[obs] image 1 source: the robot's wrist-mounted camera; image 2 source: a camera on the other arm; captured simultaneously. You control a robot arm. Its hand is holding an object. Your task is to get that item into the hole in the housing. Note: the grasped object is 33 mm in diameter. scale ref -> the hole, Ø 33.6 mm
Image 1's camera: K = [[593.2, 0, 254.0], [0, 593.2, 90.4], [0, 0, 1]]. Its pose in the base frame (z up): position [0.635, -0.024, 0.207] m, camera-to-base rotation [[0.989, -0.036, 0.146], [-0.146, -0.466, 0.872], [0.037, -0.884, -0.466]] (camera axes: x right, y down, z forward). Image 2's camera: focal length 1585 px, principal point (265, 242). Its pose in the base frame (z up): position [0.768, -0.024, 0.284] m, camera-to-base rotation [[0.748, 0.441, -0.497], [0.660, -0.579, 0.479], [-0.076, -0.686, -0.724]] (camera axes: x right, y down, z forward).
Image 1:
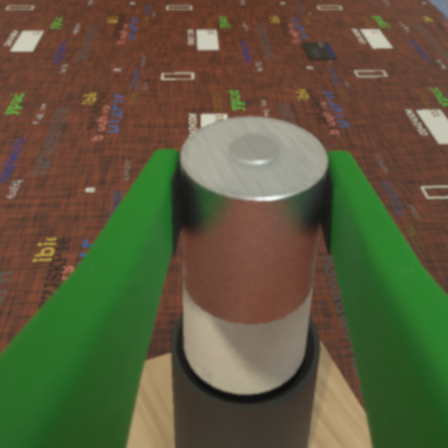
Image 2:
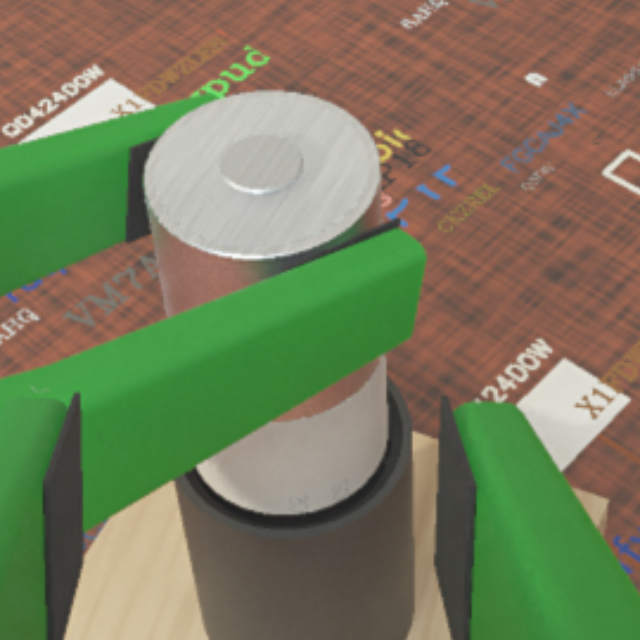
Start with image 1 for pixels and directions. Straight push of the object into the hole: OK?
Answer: Yes. It's lined up and straight, so slide it straight in.
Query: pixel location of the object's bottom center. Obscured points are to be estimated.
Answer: (244, 339)
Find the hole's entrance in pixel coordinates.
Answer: (245, 340)
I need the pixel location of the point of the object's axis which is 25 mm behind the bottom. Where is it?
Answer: (248, 271)
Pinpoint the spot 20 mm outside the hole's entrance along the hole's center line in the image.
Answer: (248, 286)
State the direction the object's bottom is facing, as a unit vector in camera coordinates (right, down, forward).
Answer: [-0.04, 0.88, 0.46]
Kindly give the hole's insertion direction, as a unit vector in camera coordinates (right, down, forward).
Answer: [-0.04, 0.88, 0.47]
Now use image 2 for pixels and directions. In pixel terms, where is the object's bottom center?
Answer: (288, 431)
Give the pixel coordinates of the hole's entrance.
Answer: (289, 433)
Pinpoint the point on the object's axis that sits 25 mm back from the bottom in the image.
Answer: (278, 335)
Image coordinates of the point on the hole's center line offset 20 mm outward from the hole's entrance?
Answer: (281, 357)
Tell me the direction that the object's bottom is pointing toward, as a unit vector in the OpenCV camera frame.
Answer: [0.07, 0.68, 0.73]
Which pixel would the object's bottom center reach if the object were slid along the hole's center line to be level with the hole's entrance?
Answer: (288, 432)
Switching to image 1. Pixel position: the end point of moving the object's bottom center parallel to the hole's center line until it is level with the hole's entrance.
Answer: (244, 340)
